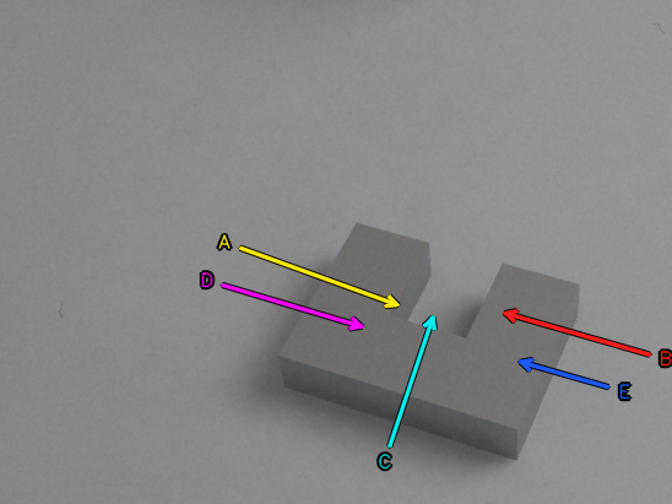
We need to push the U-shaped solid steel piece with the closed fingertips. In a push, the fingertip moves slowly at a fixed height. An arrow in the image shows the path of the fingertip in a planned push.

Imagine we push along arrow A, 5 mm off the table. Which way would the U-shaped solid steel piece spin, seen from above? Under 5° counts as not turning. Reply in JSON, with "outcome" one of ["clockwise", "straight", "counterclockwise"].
{"outcome": "clockwise"}
